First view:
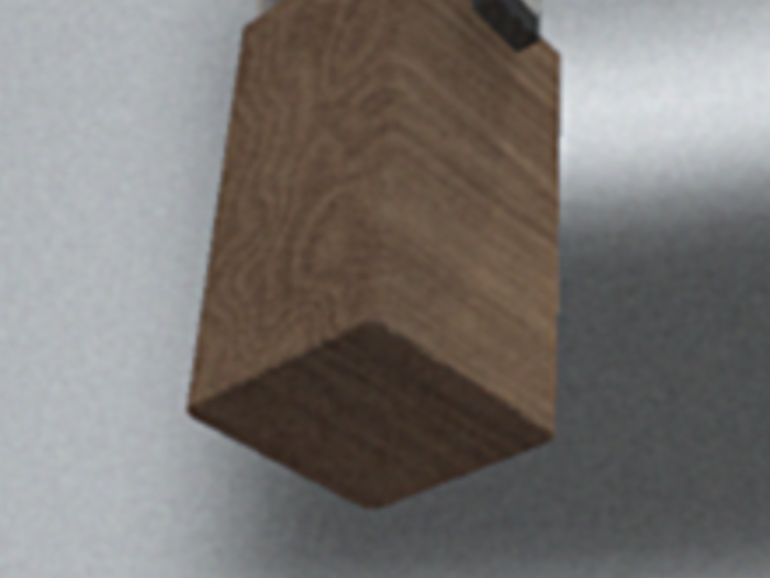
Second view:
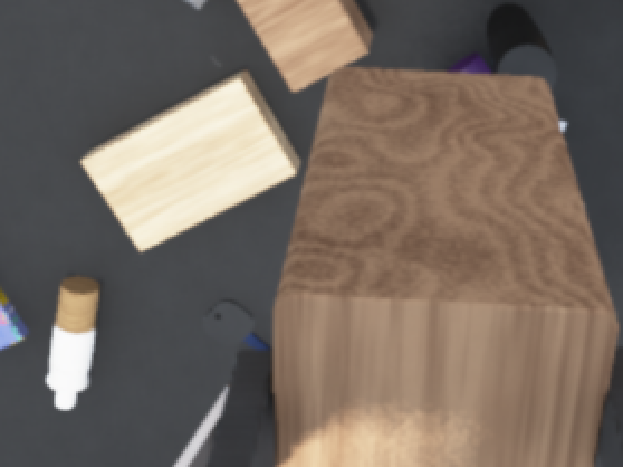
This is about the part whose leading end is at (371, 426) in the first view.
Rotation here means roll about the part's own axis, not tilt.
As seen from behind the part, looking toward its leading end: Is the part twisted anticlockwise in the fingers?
no
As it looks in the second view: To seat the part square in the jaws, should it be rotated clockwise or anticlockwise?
anticlockwise
